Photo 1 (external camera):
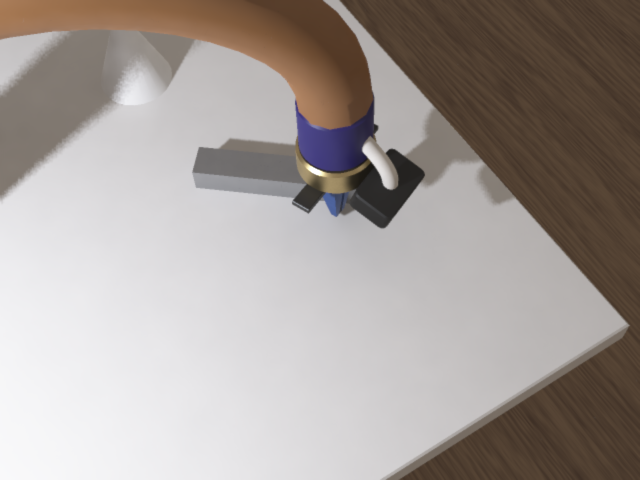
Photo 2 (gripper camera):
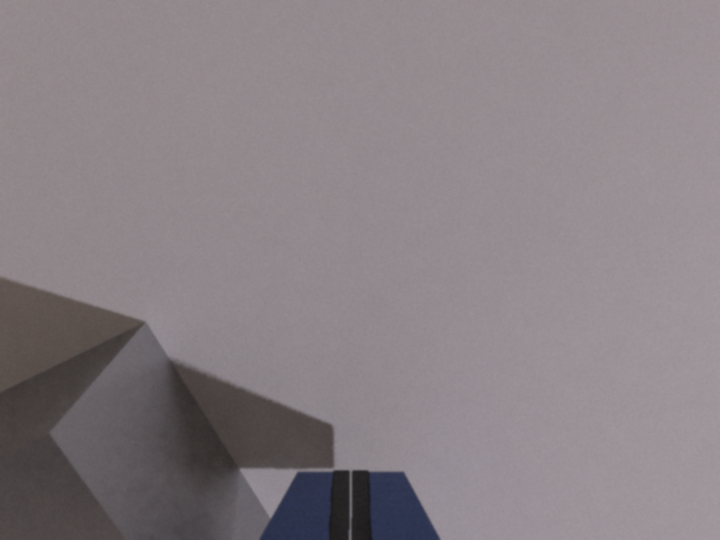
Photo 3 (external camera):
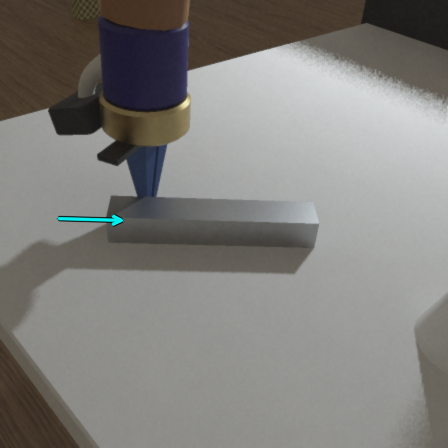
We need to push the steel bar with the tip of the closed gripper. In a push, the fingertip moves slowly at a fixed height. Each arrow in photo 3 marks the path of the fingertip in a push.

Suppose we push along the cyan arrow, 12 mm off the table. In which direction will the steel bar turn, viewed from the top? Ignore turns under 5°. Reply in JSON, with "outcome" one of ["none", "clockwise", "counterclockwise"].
{"outcome": "none"}

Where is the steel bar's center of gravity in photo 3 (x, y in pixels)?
[212, 221]
